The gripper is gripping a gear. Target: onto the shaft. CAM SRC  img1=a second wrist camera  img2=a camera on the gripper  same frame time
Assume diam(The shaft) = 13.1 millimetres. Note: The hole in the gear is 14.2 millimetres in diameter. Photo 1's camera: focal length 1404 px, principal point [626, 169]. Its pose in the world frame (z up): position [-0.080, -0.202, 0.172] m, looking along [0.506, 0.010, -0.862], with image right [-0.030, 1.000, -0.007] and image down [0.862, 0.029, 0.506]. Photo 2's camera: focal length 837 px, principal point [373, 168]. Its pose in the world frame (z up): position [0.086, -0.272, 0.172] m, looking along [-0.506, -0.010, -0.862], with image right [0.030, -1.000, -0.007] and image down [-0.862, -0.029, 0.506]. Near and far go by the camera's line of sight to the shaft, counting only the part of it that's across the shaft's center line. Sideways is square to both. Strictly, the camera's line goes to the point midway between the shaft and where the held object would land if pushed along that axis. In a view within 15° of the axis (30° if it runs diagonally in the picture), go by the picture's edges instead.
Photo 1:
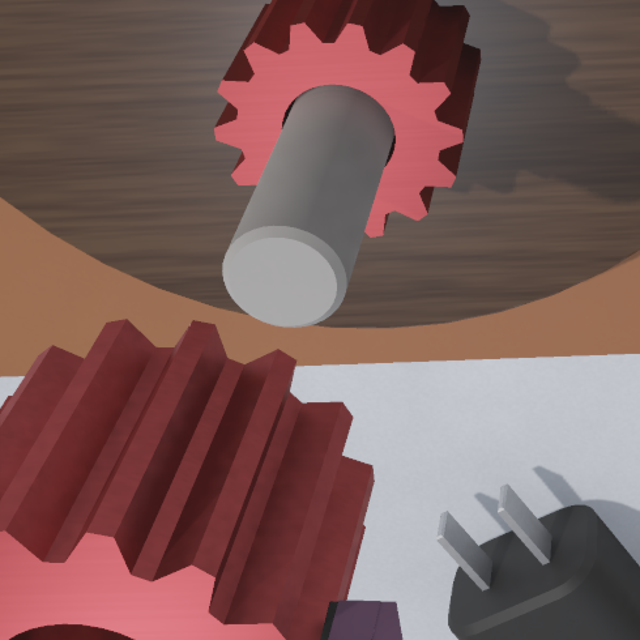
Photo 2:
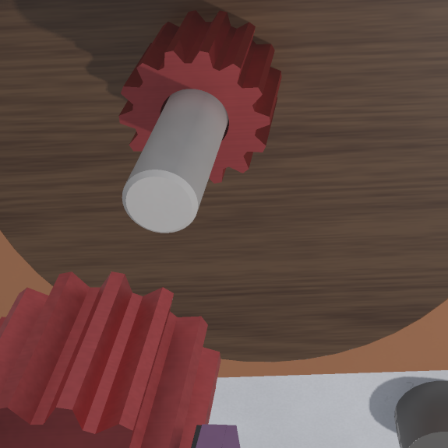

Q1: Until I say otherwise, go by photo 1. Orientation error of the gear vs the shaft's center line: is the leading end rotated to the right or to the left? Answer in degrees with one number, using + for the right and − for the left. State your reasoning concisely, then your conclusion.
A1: Leading end at [188, 469]
10 mm back along its center line: [150, 557]
If it were straight, that would be at [153, 559]
The difference has a component of 3.0 px to the left
At about 13.28 px/mm, that's 3.0 / 13.28 = 0.2 mm
Its back end leans asin(0.2 / 10) = 1° that way, so its leading end points to the right
Answer: 1
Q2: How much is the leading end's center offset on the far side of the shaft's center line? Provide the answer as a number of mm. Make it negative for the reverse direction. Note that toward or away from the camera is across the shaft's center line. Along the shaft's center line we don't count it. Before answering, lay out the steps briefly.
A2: Photo 1: leading end at [188, 469], shaft at [282, 282]
Photo 2: leading end at [110, 356], shaft at [159, 204]
Let g be the gap along the axis, d the offset away from photo 1's camera, and s the offset to the right in photo 1
s ≈ -1.8 mm
In photo 1 it looks 17.1 mm out along the axis: 0.61 g + 0.79 d + 0.01 s = 17.1
In photo 2 it looks 22.3 mm out along the axis: 0.58 g - 0.81 d + 0.02 s = 22.3
Solving: g = 33.1 mm, d = -3.9 mm
Answer: -3.9
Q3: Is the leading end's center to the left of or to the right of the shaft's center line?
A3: Left
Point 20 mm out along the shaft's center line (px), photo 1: [236, 406]
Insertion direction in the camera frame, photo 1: [0.01, -0.51, 0.86]
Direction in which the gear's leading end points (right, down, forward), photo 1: [0.02, -0.49, 0.87]
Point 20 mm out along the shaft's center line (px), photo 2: [129, 276]
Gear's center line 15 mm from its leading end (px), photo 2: [79, 442]
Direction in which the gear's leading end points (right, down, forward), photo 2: [-0.01, -0.52, 0.85]
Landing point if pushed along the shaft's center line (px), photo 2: [162, 224]
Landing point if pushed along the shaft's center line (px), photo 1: [276, 249]
